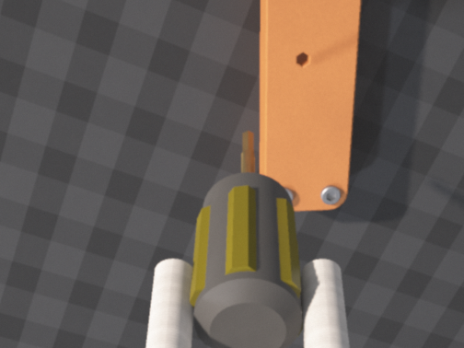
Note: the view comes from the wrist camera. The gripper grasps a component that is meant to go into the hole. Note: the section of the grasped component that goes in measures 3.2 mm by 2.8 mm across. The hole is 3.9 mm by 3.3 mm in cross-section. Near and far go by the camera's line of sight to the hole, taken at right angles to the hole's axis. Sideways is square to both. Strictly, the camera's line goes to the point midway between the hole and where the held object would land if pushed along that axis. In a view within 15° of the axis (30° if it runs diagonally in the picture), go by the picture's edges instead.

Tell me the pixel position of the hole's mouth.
[303, 59]
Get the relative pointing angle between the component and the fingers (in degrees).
8°
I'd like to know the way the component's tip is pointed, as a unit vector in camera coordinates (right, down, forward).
[0.00, -0.63, 0.77]
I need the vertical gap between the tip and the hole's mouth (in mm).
25.3 mm
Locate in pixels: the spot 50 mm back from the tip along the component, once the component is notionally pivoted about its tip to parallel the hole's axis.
[269, 225]
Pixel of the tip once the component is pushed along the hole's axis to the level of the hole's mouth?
[240, 103]
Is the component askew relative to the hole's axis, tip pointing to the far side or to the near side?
Near side
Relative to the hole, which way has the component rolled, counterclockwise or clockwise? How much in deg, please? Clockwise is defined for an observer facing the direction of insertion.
0°
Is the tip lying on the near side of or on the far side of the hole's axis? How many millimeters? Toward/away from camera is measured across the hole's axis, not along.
Far side, 4.8 mm
